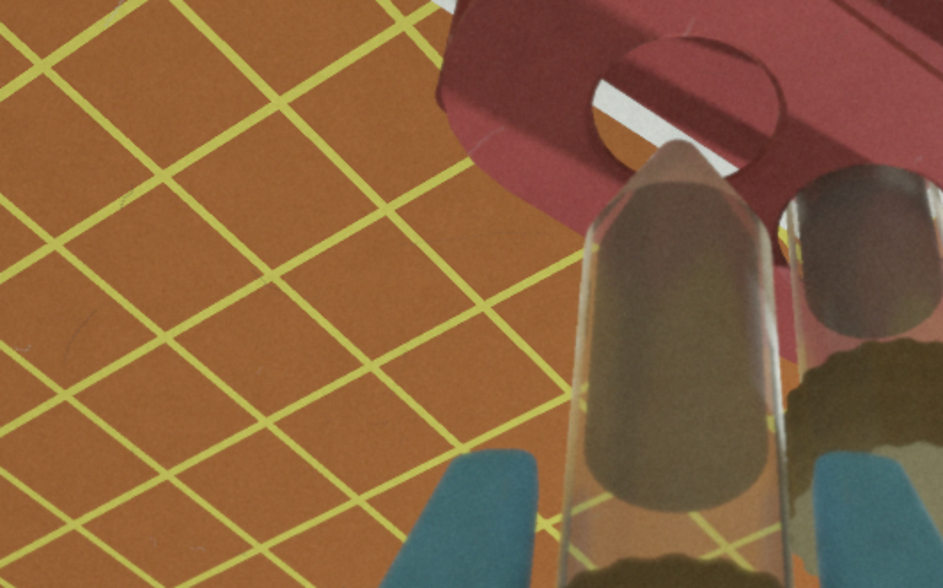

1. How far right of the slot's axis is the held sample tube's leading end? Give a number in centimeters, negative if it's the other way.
-0.08
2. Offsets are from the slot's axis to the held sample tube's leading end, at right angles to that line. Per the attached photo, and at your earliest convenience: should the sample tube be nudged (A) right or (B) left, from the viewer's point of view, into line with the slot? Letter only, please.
A
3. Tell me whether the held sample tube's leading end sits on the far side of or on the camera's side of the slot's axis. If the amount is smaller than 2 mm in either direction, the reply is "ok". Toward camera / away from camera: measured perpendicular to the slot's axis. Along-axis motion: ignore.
ok
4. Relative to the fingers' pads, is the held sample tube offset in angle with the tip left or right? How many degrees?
0°
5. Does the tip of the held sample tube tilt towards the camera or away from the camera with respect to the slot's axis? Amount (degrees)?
0°
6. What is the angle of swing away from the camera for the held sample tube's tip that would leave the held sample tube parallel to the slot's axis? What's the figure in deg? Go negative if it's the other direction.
0
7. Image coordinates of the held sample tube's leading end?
(678, 156)
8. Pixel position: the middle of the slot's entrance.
(685, 120)
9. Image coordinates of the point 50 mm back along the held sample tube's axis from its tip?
(675, 558)
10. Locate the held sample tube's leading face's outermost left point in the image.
(656, 156)
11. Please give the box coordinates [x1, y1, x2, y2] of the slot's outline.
[592, 40, 779, 194]
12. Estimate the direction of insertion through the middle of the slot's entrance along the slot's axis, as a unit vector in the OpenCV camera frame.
[0.01, -0.60, 0.80]
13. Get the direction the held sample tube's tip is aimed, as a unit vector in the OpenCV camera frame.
[0.01, -0.60, 0.80]
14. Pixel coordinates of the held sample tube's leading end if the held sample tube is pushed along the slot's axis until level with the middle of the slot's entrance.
(678, 121)
